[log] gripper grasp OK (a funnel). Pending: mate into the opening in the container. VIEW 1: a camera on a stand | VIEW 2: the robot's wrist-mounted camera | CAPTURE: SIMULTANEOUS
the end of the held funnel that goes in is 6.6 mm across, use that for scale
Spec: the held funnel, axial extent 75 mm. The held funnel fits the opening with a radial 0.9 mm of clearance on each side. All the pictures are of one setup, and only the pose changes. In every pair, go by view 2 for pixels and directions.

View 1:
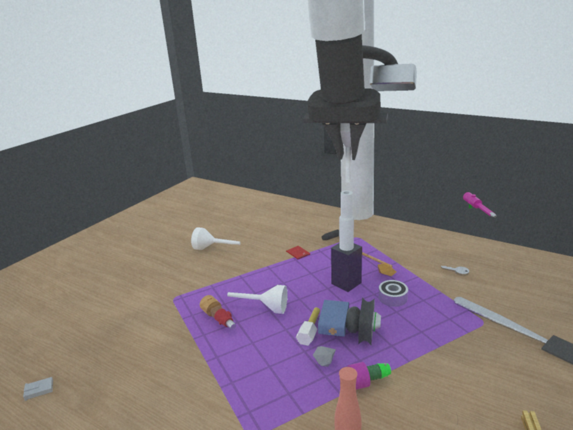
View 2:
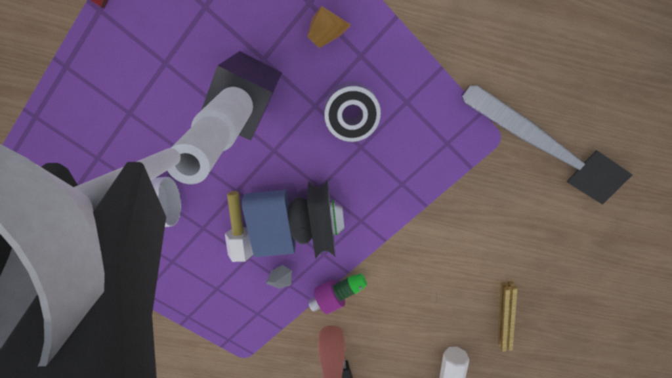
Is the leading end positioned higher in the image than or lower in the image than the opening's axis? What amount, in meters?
higher, 0.0074 m
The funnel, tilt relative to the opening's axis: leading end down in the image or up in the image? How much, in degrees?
down, 10 degrees
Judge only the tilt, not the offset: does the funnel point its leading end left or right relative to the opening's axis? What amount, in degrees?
right, 2 degrees
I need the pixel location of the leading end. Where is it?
[171, 156]
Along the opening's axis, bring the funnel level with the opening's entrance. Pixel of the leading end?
[183, 143]
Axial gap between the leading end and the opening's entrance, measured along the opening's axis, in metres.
0.0113 m

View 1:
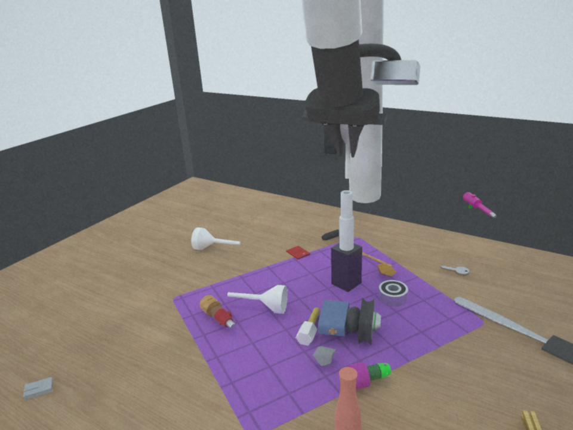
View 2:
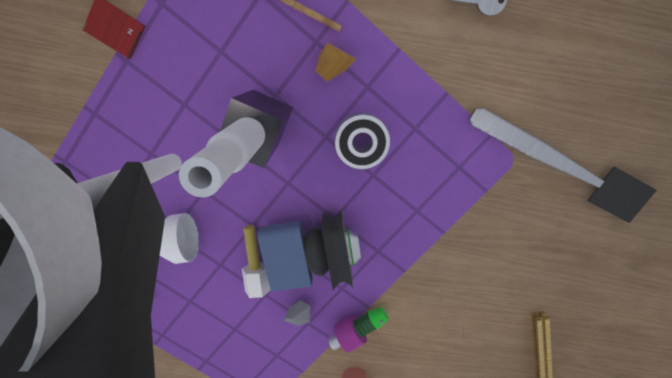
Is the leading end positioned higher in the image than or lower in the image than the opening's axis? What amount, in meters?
higher, 0.0098 m
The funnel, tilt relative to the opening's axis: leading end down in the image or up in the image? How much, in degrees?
down, 5 degrees
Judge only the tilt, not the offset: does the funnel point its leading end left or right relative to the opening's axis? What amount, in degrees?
0 degrees
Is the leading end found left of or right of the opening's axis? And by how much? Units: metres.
left, 0.0017 m
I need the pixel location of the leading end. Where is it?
[172, 162]
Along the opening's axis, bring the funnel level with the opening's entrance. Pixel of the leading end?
[191, 150]
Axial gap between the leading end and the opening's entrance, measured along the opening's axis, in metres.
0.0158 m

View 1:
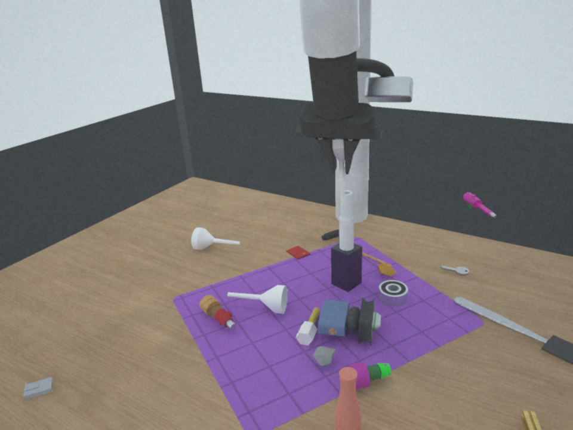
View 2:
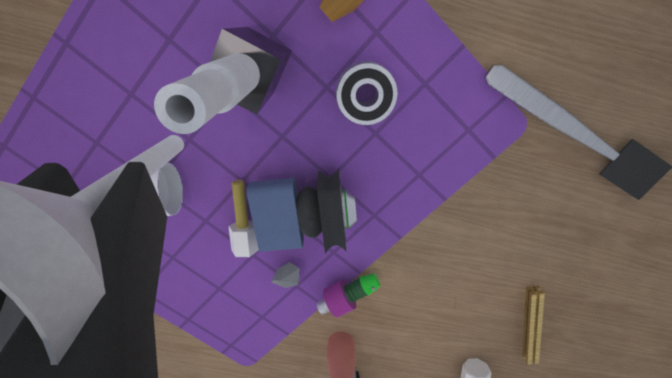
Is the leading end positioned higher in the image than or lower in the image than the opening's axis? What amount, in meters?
lower, 0.0098 m
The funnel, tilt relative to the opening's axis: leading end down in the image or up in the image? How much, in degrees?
0 degrees
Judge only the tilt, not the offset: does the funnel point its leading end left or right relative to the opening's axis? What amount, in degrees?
right, 2 degrees
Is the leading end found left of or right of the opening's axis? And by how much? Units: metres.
left, 0.0025 m
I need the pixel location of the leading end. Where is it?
[175, 143]
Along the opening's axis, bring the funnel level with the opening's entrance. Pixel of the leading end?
[177, 141]
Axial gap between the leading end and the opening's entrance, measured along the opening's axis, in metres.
0.0017 m

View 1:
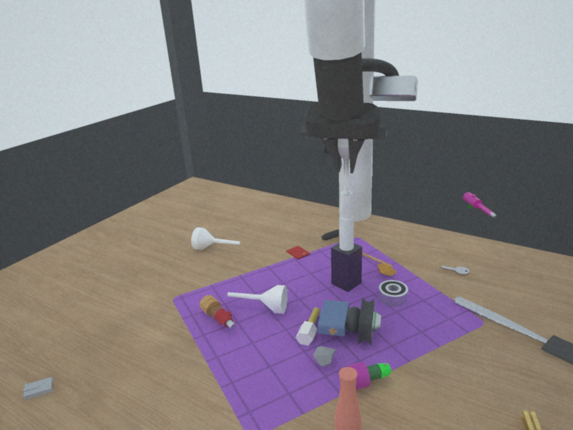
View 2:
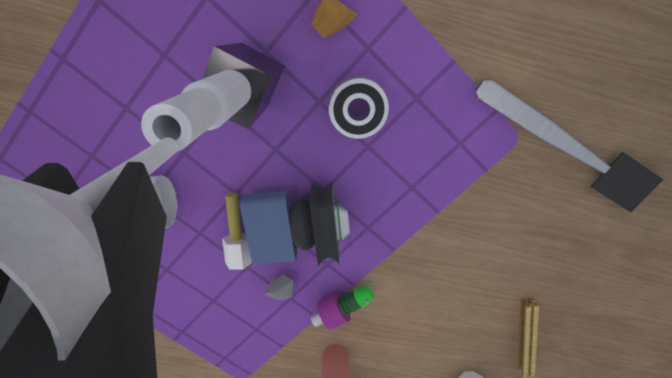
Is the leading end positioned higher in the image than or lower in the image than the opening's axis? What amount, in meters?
lower, 0.0049 m
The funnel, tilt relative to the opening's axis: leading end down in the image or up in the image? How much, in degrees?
0 degrees
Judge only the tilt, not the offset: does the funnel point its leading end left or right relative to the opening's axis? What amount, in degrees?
0 degrees
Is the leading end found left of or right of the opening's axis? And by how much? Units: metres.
right, 0.0004 m
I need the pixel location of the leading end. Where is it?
[169, 146]
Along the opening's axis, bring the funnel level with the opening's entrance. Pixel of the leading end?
[171, 144]
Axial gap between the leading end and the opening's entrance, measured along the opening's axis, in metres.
0.0014 m

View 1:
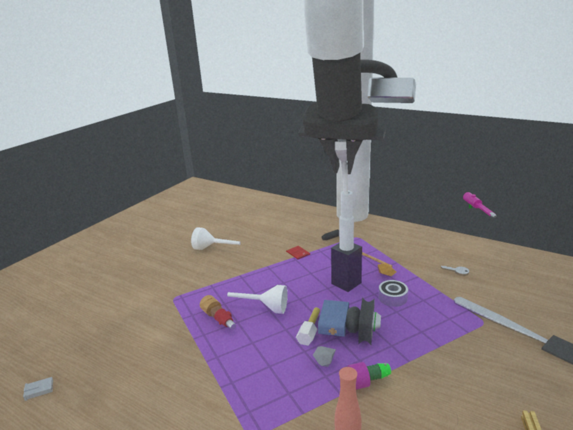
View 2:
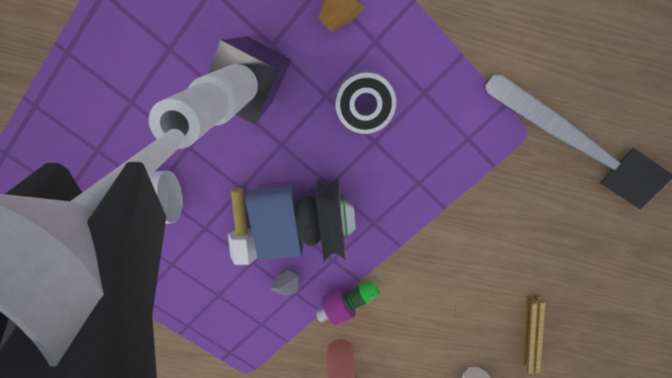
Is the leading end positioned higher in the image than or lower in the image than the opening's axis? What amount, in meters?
lower, 0.0037 m
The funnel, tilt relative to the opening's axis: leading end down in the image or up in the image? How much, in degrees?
up, 4 degrees
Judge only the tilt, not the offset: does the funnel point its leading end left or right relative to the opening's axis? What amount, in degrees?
right, 2 degrees
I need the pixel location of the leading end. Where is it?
[176, 137]
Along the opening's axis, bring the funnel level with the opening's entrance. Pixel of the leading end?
[176, 137]
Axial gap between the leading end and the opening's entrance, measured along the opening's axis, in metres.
0.0004 m
